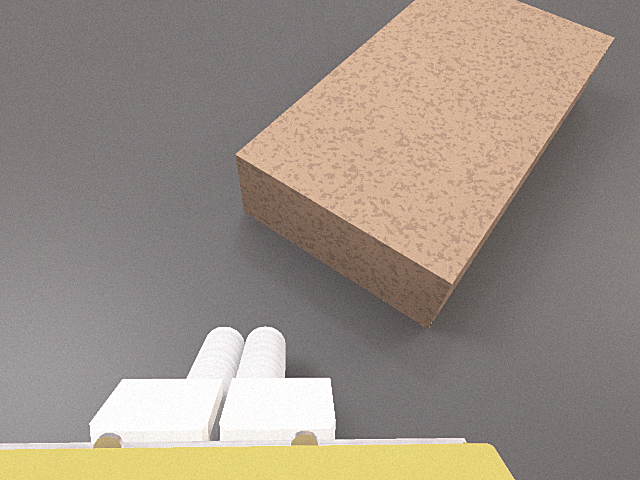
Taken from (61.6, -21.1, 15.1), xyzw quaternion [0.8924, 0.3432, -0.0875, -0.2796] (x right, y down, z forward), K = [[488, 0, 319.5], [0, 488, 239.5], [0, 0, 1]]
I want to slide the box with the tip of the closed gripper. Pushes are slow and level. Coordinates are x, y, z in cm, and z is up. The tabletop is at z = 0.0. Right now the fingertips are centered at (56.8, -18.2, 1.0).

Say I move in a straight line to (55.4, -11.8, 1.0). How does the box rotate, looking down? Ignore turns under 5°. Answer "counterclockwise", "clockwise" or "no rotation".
no rotation
